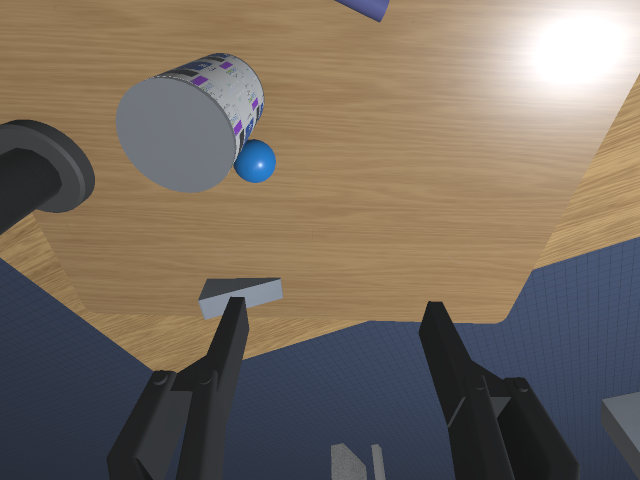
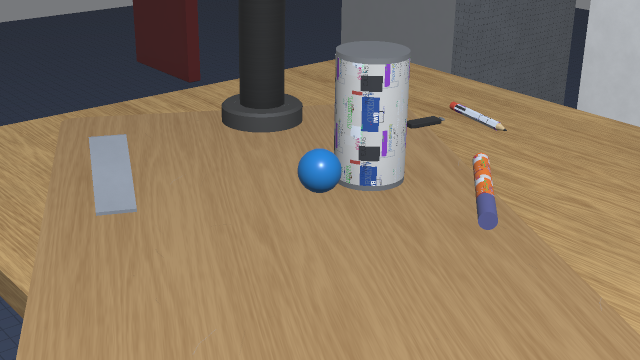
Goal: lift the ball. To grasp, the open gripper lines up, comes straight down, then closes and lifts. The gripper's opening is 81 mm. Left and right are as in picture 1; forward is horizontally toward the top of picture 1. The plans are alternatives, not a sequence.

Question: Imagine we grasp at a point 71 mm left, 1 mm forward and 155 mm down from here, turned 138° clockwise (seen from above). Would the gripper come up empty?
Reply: Yes

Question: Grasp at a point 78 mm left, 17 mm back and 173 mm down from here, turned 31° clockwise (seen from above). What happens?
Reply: It slips out of the fingers as they lift.

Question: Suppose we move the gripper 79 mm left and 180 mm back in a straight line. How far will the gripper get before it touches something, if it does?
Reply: All the way

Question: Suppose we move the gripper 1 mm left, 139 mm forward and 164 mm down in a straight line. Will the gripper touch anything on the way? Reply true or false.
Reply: false

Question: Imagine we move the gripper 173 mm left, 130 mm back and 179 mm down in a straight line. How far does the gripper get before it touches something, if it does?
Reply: All the way
